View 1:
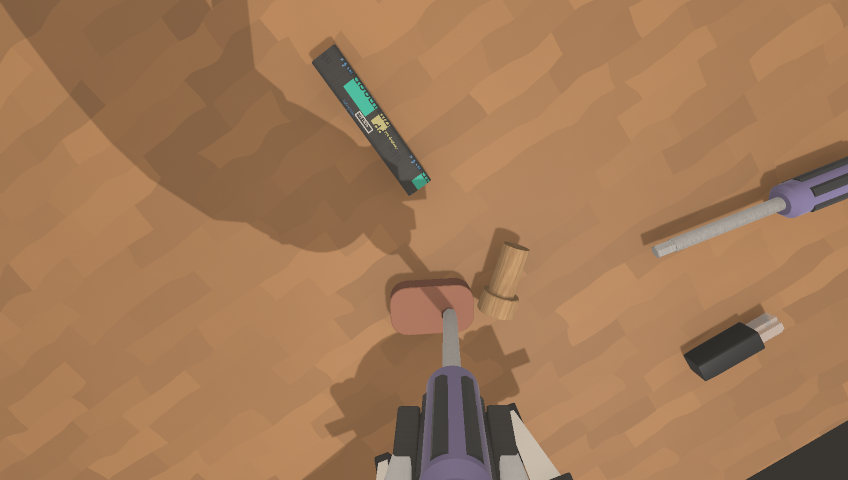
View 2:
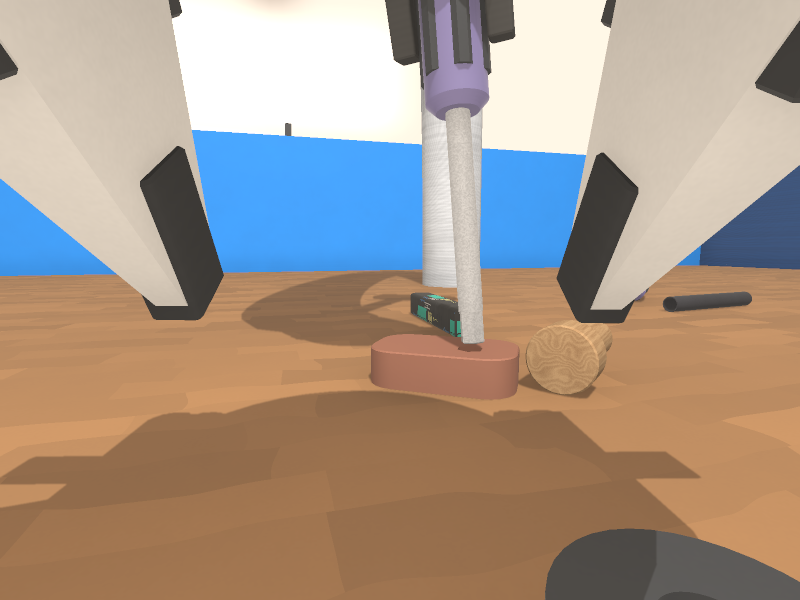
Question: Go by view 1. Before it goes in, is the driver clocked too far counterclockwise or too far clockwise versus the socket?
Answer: counterclockwise

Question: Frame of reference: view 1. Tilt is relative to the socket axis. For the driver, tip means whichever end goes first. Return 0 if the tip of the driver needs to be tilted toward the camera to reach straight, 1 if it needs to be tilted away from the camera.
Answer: 0

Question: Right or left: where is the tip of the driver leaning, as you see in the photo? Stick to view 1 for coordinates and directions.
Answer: right

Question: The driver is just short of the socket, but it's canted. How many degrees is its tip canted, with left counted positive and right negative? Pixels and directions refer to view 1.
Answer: -5°

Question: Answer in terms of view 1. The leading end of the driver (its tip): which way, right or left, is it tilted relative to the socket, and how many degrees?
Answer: Right, 5°

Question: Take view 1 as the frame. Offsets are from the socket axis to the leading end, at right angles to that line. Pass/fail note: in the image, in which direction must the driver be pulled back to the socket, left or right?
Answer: Left

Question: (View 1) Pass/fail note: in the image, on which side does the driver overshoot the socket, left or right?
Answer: Right
